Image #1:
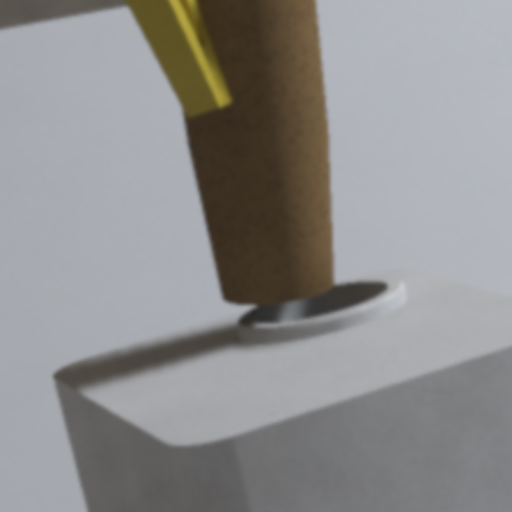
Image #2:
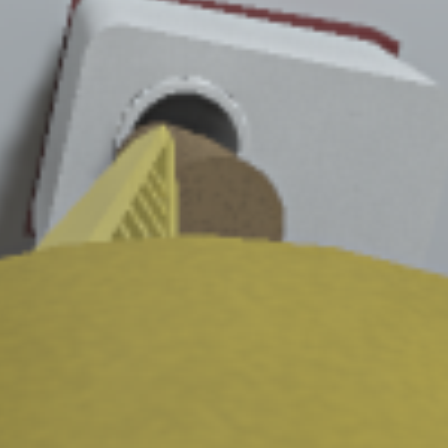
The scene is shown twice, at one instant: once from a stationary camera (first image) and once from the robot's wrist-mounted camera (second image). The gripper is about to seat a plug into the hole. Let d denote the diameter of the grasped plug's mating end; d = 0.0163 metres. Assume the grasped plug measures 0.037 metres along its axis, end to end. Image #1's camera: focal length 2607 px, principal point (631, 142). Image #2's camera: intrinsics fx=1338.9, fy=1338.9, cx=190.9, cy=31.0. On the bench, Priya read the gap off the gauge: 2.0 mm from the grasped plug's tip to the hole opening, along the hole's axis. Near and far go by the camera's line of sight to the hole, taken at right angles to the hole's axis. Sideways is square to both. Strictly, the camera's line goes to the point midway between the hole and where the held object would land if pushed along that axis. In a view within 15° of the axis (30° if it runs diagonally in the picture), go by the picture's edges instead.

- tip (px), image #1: (278, 290)
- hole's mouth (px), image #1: (319, 301)
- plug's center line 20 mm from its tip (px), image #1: (256, 123)
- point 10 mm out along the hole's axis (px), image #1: (299, 219)
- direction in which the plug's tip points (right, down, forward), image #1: [0.10, 0.98, 0.20]
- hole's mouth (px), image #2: (184, 146)
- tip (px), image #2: (156, 167)
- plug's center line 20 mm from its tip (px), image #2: (186, 197)
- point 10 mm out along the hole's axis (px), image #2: (192, 164)
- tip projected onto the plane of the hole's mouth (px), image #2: (155, 164)
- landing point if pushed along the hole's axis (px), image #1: (282, 306)
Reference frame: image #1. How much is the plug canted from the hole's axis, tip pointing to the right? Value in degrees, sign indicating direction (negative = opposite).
-6
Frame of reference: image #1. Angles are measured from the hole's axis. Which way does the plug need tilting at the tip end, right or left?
Right
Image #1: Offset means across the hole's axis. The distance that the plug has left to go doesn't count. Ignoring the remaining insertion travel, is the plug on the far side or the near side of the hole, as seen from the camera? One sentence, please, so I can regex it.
It is on the far side.
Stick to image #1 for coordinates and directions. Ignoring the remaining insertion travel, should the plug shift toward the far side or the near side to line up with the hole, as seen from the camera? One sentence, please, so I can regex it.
It should shift toward the near side.
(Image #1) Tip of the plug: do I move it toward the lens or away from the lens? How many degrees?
Toward the lens, 3°
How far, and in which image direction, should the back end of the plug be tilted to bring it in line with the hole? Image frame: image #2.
6° to the left
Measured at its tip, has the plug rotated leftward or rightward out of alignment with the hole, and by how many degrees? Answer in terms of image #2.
Leftward, 6°
